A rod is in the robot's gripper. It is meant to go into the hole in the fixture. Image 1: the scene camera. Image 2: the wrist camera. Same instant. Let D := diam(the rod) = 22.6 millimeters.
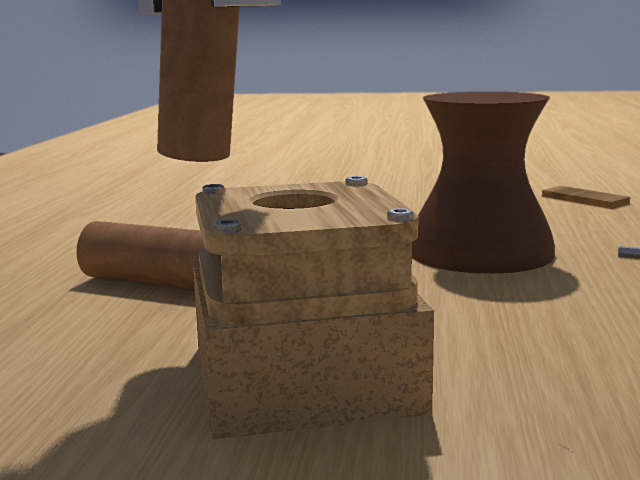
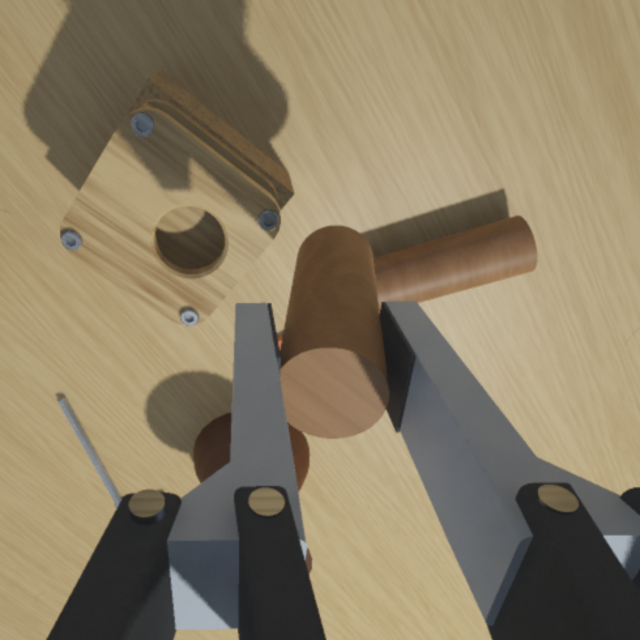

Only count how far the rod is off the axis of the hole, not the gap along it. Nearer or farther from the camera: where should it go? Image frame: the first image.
nearer
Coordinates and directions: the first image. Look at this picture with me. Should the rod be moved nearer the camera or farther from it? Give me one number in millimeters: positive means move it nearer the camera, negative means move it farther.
+34.5 mm
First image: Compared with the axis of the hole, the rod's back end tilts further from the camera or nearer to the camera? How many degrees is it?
6° nearer
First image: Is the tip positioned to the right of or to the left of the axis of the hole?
left
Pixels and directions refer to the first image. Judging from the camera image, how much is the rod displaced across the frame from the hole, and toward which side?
28.7 mm toward the left
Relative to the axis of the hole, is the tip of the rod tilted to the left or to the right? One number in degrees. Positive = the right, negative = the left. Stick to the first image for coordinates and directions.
-6
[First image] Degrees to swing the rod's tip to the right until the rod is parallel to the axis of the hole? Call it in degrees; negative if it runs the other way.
6
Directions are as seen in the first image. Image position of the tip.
(193, 151)
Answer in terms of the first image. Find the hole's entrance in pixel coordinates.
(293, 198)
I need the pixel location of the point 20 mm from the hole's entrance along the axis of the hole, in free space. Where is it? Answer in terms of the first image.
(291, 126)
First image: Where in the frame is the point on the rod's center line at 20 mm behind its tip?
(197, 88)
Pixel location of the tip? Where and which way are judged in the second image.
(334, 261)
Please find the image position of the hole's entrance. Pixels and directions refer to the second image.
(189, 242)
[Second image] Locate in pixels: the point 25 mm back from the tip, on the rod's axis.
(333, 298)
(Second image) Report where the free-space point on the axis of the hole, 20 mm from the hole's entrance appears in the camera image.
(182, 268)
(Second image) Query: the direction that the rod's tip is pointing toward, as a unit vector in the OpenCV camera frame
[0.19, -0.53, 0.83]
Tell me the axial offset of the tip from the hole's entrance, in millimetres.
8.8
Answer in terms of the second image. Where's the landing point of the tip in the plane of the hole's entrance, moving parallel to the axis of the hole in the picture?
(330, 250)
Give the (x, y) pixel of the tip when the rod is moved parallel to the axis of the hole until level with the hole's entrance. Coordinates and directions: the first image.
(195, 179)
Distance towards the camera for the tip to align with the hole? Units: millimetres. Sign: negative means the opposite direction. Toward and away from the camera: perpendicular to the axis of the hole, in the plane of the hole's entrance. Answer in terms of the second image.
5.8
